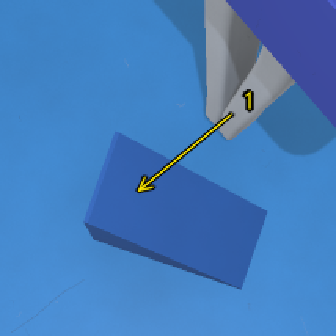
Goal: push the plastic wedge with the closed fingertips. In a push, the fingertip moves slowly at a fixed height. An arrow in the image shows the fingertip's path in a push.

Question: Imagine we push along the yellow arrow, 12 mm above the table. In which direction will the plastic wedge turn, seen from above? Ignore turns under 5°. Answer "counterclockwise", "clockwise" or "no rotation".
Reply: counterclockwise
